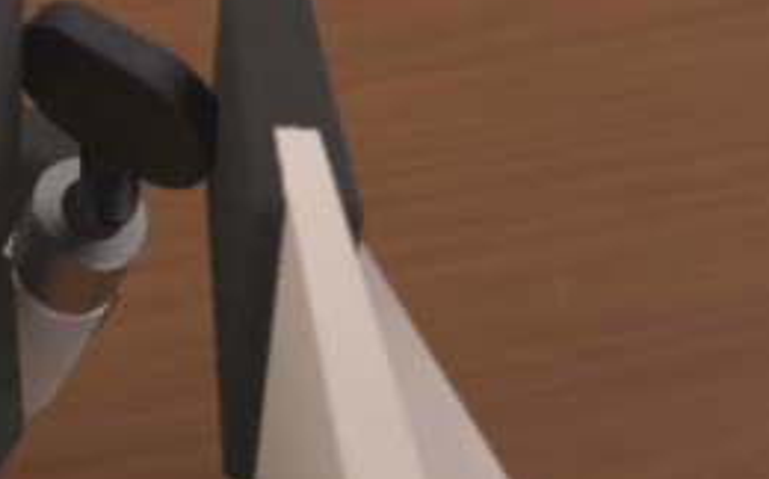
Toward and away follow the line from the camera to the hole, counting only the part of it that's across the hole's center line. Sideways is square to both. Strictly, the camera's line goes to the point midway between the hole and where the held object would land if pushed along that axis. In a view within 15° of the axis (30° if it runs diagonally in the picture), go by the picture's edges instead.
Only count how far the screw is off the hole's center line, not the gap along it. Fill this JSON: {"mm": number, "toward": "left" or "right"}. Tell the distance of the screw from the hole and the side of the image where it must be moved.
{"mm": 1.0, "toward": "left"}

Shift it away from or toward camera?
Toward

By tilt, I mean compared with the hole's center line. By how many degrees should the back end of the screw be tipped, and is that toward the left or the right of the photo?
14°, toward the right.

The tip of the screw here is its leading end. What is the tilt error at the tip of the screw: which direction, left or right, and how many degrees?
Right, 14°

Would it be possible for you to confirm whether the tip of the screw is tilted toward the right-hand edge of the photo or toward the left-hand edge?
It is tilted toward the right-hand edge.

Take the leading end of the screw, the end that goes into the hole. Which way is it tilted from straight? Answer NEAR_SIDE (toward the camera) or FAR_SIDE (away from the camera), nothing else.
FAR_SIDE
